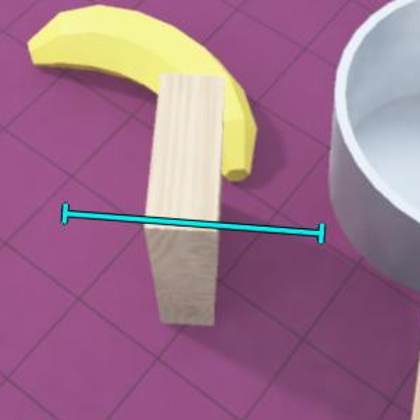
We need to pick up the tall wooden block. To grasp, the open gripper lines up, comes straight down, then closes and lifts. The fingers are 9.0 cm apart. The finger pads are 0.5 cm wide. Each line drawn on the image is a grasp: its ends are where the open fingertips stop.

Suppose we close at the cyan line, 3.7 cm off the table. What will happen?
It's held firmly, and lifts cleanly.
